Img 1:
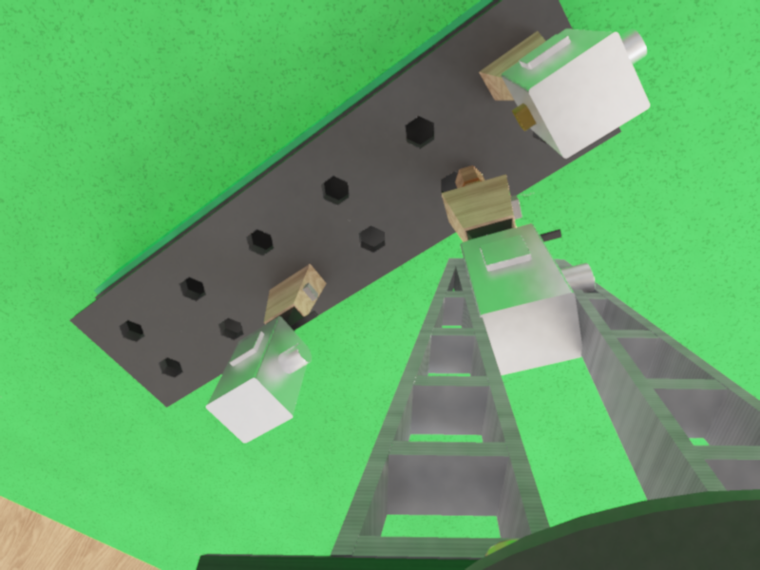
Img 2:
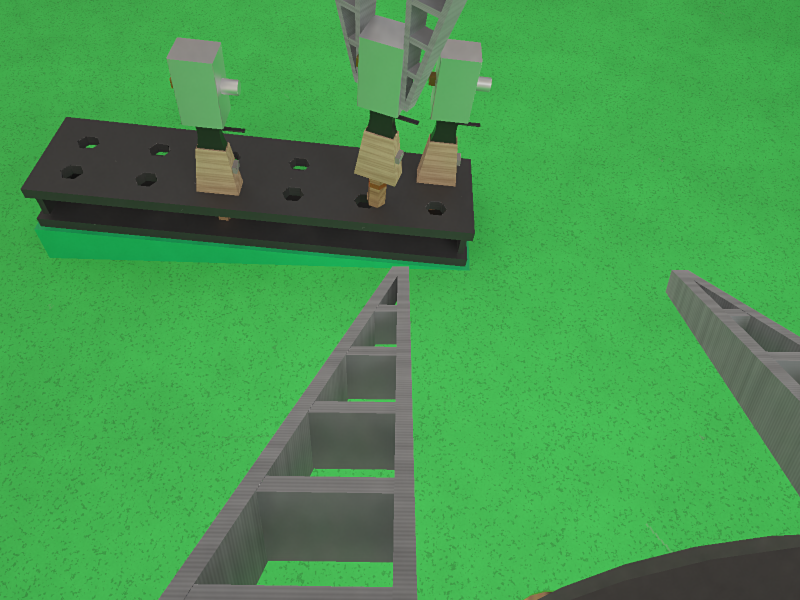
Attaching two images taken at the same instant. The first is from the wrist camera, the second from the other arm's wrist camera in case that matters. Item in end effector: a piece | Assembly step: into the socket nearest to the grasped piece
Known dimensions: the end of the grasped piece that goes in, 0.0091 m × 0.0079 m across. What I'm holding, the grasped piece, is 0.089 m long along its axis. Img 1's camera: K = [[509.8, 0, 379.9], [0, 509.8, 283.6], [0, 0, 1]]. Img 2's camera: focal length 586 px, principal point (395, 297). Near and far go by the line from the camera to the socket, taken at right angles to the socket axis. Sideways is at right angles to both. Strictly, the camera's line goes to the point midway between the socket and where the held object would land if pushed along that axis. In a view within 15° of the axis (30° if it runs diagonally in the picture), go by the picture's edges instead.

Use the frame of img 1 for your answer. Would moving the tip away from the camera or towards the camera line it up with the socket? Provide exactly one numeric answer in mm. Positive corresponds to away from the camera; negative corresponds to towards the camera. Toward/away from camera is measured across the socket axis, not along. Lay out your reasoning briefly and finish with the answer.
Img 1: tip at (468, 177), socket at (454, 186)
Img 2: tip at (376, 201), socket at (364, 201)
Let g be the gap along the axis, d the offset away from img 1's camera, and s the offset to the right in img 1
s ≈ 5.2 mm
In img 1 it looks -1.4 mm out along the axis: 0.31 g + 0.95 d - 0.05 s = -1.4
In img 2 it looks 0.3 mm out along the axis: 0.72 g - 0.67 d - 0.16 s = 0.3
Solving: g = 0.3 mm, d = -1.3 mm
So: 1.3
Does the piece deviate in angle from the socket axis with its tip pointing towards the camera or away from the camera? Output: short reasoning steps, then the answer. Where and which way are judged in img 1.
If it were straight, the piece would be seen about 17° from end-on
It's seen about 21° from end-on
Its back end leans 21 - 17 = 4° away from the camera, so its tip points towards the camera
So: Towards
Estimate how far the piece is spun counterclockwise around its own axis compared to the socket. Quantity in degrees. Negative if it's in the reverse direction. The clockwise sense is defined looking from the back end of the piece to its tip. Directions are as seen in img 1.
-17
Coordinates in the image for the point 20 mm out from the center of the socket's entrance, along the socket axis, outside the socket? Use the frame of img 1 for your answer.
(460, 205)
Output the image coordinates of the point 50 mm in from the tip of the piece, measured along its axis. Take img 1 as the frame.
(495, 243)
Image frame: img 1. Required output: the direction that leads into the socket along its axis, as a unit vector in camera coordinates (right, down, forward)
[0.04, -0.46, 0.89]
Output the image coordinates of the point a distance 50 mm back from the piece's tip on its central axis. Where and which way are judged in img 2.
(382, 118)
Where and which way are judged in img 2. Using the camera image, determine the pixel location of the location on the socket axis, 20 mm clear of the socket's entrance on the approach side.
(367, 169)
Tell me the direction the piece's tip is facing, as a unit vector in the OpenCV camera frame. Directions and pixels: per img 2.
[-0.08, 0.55, 0.83]
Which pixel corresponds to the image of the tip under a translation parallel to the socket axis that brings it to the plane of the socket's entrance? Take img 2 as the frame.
(376, 201)
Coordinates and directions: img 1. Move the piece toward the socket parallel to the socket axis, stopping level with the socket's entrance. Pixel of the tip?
(468, 177)
